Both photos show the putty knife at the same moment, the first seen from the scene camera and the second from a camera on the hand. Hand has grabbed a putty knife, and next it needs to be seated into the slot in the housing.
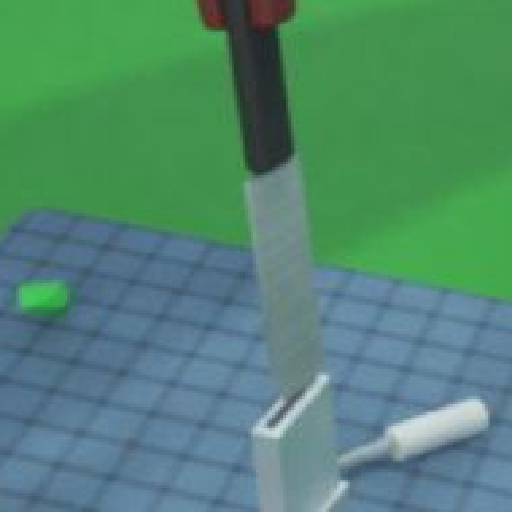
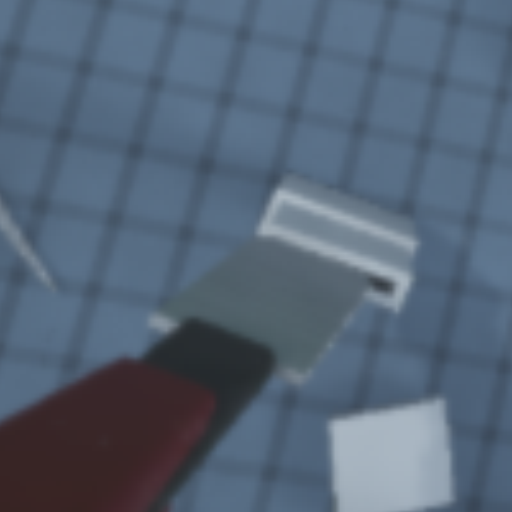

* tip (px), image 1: [301, 386]
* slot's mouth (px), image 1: [291, 402]
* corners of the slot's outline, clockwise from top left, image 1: [308, 375], [319, 377], [273, 430], [262, 427]
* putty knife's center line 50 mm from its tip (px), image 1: [278, 219]
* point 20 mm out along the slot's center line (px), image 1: [285, 343]
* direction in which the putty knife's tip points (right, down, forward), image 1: [0.12, 0.90, 0.41]
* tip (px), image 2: [319, 256]
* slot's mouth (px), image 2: [334, 267]
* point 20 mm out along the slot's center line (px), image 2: [332, 284]
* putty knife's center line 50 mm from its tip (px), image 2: [252, 324]
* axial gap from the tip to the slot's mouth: 3 mm
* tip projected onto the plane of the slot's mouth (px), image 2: [320, 254]
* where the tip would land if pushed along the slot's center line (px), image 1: [302, 396]
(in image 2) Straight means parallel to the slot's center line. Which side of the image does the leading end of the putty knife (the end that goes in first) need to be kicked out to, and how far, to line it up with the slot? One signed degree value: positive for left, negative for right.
11°
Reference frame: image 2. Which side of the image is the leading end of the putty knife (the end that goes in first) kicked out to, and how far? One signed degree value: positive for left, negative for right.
-11°
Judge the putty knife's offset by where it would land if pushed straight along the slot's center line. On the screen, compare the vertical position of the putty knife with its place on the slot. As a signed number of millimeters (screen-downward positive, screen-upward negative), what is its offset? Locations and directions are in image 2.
-3 mm
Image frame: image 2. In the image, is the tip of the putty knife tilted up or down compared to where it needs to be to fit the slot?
up
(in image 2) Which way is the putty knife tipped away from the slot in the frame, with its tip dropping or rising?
rising
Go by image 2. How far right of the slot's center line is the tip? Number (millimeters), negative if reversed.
-3
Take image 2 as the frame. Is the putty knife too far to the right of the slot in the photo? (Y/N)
N
